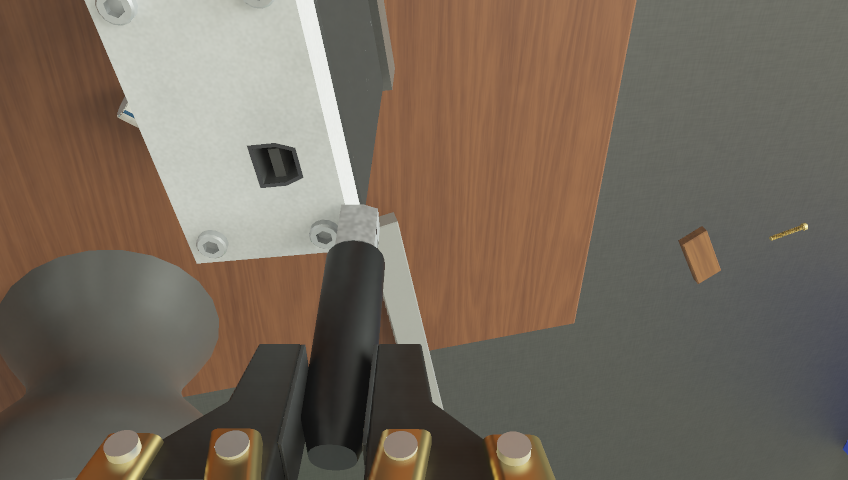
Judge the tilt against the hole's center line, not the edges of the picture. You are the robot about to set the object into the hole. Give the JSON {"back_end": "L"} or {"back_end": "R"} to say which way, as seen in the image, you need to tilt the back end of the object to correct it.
{"back_end": "L"}
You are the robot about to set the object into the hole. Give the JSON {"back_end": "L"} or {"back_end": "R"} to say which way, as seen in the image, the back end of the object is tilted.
{"back_end": "R"}
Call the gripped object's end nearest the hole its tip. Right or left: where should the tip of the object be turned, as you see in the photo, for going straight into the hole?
right
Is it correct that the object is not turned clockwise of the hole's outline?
No
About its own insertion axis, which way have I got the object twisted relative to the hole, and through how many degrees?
Clockwise, through 6 degrees.
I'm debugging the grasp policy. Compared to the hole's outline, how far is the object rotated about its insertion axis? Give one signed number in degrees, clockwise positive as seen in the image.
6°
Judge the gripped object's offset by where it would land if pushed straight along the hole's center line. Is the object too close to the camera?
No.
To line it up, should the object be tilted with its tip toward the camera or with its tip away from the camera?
Tilt it 6° with its tip away from the camera.
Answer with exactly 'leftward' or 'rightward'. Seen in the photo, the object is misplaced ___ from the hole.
rightward
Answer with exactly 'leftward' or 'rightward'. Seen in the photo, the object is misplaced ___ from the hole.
rightward
